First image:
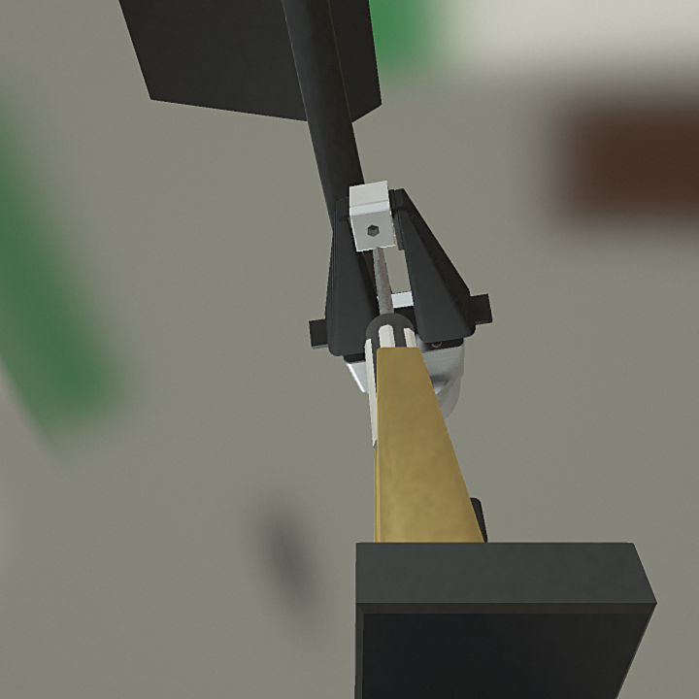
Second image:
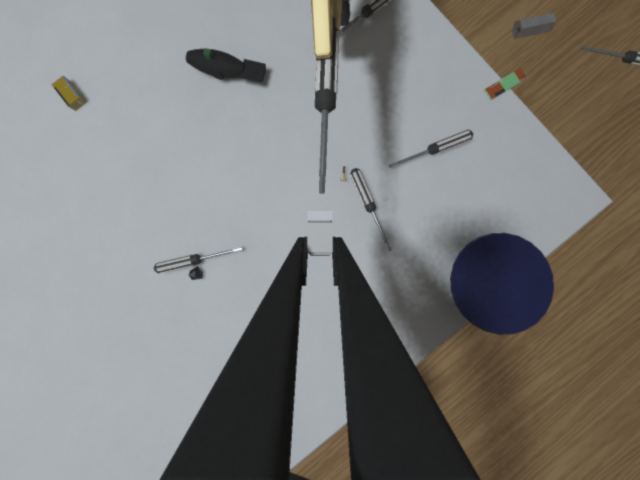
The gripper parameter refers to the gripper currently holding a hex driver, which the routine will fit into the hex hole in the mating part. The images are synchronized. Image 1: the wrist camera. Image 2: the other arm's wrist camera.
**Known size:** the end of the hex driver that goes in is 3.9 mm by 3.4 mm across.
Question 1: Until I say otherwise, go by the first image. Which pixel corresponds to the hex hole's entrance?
(372,230)
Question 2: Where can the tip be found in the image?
(378,251)
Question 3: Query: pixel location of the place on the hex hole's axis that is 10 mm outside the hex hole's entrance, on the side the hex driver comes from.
(373,245)
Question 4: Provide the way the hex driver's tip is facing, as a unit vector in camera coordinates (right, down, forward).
[-0.03, -0.53, 0.85]
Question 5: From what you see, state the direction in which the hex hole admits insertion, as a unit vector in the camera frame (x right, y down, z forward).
[0.00, -0.59, 0.81]
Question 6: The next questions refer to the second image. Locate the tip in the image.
(321,193)
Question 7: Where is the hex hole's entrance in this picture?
(320,212)
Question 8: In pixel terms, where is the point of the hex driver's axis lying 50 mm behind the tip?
(325,108)
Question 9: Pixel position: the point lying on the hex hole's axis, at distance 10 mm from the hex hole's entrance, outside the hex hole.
(320,194)
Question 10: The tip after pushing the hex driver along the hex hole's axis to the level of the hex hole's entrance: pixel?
(321,211)
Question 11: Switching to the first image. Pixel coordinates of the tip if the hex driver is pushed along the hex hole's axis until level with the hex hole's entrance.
(377,237)
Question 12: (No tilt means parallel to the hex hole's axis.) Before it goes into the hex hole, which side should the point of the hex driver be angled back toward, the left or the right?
It should be angled back toward the right.
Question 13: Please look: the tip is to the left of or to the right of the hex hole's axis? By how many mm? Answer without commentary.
right, 1.2 mm
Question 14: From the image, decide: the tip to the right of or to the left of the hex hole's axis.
right
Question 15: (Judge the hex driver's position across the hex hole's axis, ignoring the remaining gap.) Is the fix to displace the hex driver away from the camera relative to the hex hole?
No
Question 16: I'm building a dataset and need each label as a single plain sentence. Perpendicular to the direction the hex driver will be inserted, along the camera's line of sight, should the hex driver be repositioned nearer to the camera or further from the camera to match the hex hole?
It should be repositioned nearer to the camera.
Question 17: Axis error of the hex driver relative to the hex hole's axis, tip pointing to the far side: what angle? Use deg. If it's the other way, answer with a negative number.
4
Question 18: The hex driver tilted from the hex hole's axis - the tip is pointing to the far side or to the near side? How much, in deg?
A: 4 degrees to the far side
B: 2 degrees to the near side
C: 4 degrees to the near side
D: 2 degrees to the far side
A
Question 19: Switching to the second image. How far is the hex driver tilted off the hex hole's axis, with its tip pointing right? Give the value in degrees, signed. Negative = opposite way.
-2
